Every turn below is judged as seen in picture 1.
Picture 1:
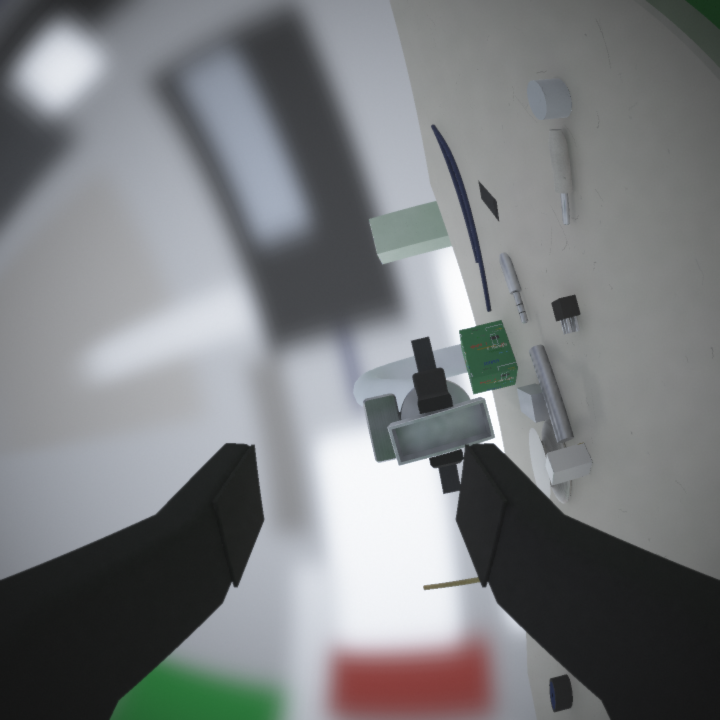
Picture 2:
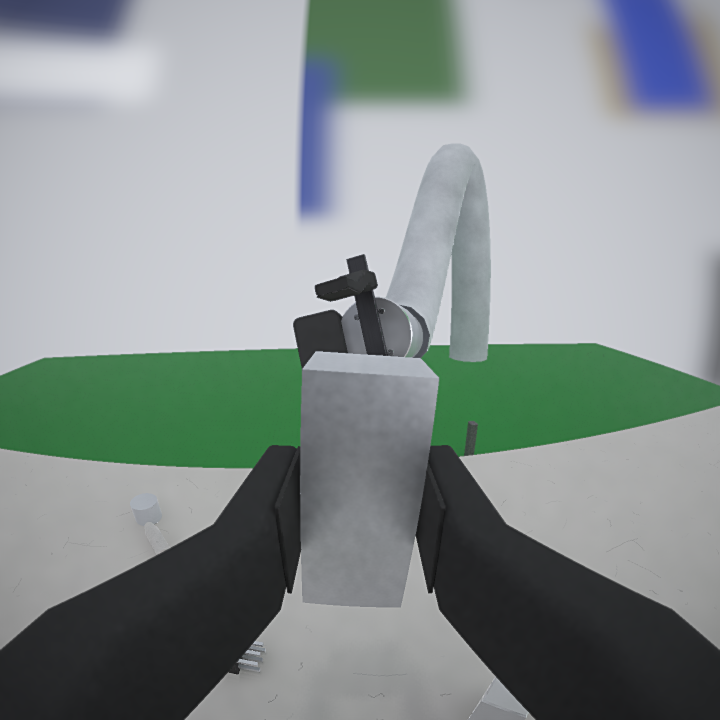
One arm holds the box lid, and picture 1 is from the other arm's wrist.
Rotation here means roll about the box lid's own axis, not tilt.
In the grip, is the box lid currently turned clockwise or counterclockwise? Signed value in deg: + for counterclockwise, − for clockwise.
+3.9

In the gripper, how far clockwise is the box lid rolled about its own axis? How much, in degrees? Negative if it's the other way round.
-3.9

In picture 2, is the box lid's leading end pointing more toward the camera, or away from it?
away
